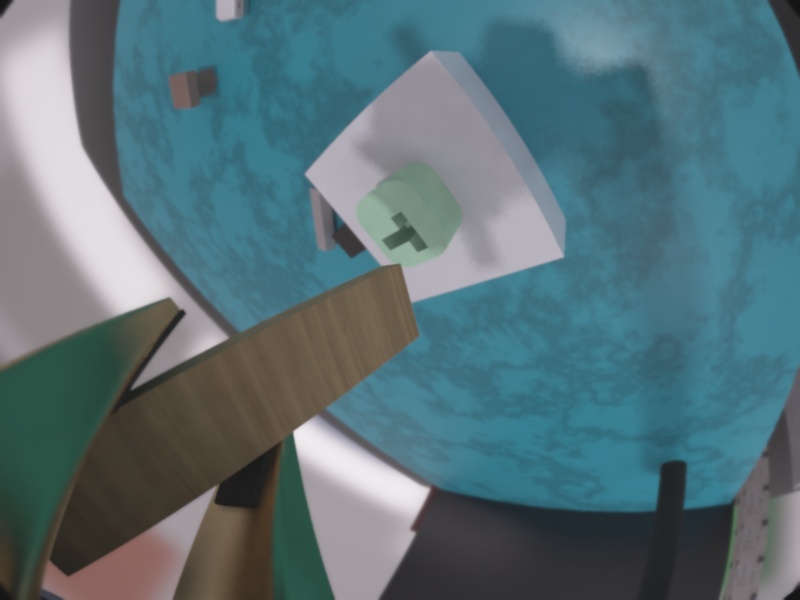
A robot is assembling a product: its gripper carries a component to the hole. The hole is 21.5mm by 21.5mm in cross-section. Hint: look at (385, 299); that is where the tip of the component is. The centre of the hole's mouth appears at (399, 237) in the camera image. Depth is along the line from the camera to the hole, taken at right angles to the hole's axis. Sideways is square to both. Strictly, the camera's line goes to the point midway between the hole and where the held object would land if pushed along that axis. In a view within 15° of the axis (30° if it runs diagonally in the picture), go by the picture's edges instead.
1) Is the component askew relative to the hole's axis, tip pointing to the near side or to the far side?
Far side
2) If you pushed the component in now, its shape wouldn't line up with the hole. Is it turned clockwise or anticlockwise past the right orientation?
It's turned clockwise past it.
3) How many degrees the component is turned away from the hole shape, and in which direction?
13° clockwise
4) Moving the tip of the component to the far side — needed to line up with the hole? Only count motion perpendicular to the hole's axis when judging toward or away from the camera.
Yes
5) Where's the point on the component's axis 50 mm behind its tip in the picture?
(232, 388)
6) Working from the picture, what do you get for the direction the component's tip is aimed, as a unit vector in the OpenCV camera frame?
[0.61, -0.37, 0.70]
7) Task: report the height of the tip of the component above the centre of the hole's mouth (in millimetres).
55 mm
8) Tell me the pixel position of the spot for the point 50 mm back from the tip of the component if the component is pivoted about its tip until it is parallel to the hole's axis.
(283, 446)
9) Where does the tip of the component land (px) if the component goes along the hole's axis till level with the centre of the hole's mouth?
(447, 212)
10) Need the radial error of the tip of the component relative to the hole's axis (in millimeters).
31 mm
